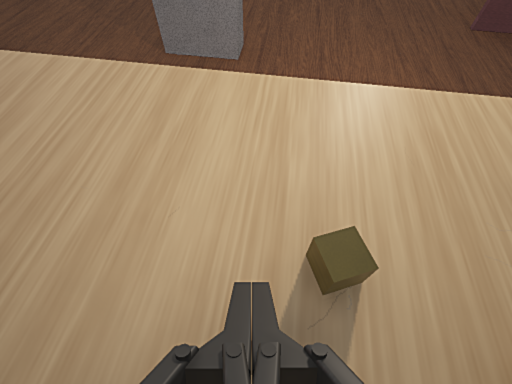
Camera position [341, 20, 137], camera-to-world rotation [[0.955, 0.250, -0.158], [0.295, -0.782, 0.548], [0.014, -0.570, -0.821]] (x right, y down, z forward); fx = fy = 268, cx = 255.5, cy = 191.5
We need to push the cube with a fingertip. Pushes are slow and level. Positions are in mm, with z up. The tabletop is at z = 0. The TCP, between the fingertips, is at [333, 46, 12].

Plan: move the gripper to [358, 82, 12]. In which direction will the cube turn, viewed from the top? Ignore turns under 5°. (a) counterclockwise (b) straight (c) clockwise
c

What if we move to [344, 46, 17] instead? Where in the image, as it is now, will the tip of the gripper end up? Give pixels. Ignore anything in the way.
[278, 310]

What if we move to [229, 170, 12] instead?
[170, 94]
